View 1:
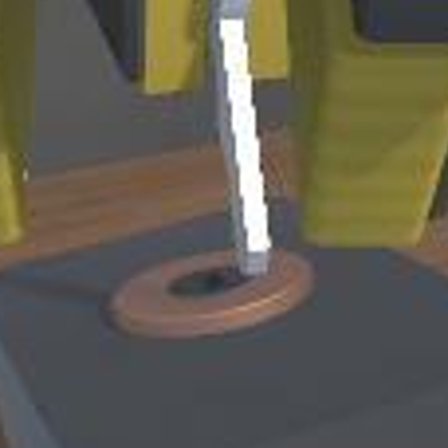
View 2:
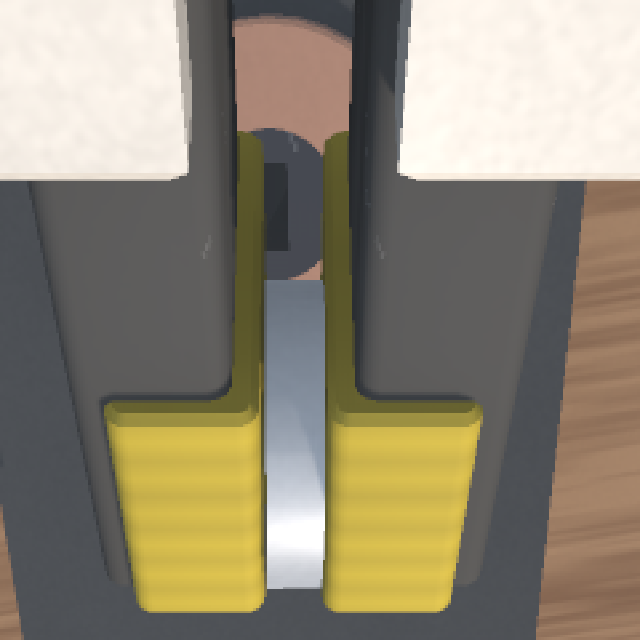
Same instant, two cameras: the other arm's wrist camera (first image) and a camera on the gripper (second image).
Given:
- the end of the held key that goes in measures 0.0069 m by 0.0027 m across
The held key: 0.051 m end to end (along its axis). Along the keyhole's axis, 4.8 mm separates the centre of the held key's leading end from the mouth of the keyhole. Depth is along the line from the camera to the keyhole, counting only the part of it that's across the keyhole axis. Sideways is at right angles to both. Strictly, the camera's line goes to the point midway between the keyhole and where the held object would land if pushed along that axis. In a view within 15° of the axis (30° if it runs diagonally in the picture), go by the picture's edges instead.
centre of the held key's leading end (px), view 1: (254, 273)
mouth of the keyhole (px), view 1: (210, 281)
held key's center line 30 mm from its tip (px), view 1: (225, 37)
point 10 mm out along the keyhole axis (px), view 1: (198, 214)
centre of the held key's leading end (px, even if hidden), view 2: (285, 406)
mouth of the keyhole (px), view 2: (270, 207)
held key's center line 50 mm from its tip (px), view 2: (295, 452)
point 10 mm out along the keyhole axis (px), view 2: (257, 231)
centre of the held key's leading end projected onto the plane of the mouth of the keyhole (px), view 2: (290, 390)
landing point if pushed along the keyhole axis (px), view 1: (259, 307)
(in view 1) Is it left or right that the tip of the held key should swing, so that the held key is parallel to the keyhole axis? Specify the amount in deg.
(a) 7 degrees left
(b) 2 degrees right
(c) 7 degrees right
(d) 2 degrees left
b
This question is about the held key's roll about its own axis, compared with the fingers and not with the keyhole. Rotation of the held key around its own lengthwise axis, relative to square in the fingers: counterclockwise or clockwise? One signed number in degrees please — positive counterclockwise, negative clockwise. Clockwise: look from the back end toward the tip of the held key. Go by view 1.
0
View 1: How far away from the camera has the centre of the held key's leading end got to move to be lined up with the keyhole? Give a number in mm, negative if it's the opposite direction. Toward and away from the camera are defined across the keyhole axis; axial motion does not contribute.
15.6
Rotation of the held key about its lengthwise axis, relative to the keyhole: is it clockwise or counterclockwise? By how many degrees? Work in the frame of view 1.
0 degrees
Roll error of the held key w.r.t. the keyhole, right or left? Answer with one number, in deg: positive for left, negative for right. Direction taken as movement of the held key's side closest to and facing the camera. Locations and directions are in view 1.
0
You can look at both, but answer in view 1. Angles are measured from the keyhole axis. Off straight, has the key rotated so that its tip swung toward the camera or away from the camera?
Toward the camera
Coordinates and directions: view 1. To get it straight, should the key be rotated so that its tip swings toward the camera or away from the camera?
Away from the camera
